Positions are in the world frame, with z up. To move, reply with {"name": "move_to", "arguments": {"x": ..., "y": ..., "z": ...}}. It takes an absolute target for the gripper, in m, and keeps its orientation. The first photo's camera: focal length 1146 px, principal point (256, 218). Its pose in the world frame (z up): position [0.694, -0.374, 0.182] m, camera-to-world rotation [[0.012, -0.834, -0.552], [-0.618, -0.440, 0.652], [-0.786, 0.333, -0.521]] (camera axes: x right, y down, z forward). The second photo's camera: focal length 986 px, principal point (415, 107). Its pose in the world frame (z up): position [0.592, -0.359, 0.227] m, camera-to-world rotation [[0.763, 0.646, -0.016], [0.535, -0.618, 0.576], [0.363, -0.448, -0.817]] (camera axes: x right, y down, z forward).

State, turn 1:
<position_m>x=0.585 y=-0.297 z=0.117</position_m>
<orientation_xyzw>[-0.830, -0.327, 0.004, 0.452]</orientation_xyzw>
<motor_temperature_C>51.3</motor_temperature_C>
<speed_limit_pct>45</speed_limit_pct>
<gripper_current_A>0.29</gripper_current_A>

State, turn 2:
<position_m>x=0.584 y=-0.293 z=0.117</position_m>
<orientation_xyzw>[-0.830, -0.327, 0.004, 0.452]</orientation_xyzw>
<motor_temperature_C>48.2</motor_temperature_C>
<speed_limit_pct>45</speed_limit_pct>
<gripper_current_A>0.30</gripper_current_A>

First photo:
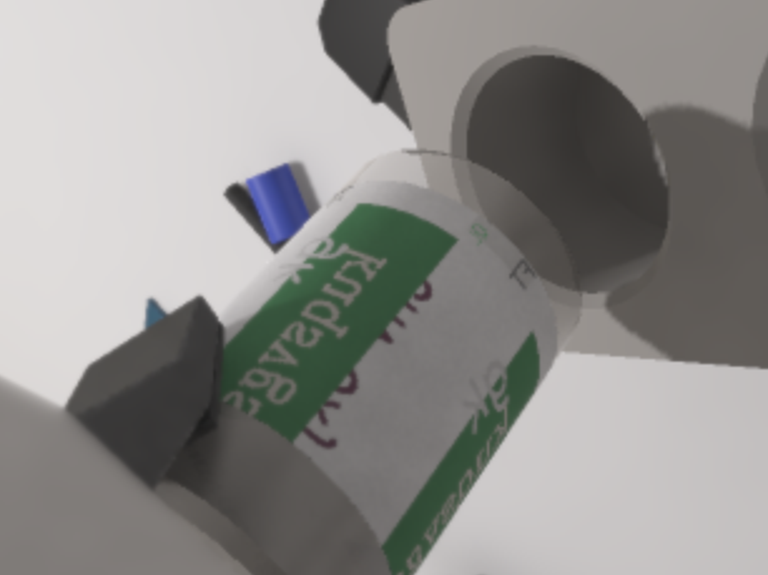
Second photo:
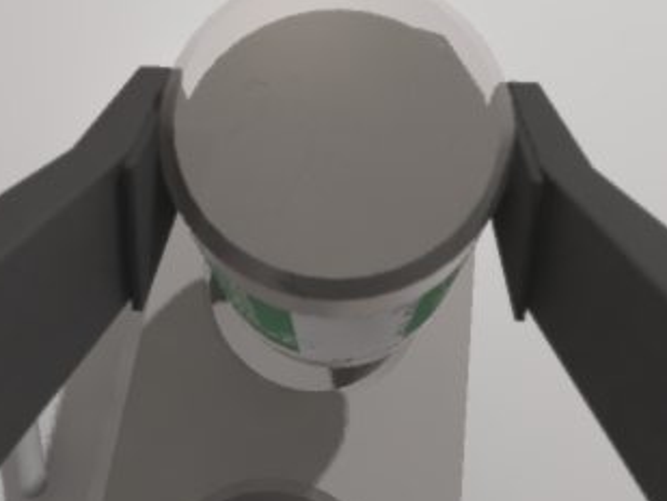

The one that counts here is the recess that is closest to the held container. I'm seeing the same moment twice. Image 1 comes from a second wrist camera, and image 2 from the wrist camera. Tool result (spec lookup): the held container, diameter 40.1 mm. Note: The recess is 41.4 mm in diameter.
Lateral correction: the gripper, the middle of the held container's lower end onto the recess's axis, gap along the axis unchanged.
{"name": "move_to", "arguments": {"x": 0.585, "y": -0.289, "z": 0.117}}
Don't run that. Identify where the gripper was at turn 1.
x=0.585 y=-0.297 z=0.117
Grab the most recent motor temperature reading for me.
48.2 C
